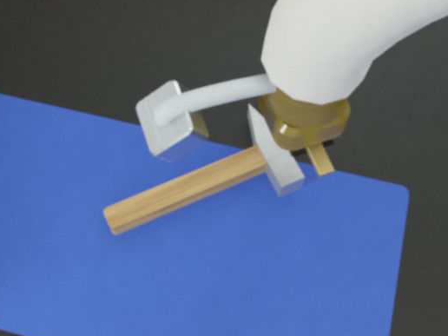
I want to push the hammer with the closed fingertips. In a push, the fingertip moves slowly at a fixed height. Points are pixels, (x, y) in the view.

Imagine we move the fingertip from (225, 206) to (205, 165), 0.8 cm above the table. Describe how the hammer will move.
It slides, and turns clockwise by about 35° (seen from above).
